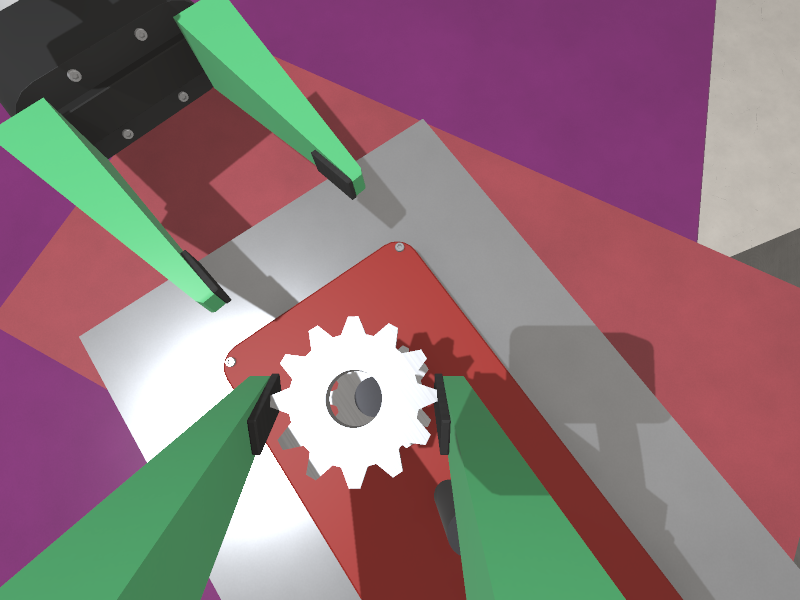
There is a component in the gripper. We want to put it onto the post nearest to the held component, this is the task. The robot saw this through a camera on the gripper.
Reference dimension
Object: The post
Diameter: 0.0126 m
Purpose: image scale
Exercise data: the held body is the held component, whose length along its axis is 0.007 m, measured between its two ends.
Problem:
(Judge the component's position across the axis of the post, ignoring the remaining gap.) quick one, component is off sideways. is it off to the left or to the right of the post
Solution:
to the left
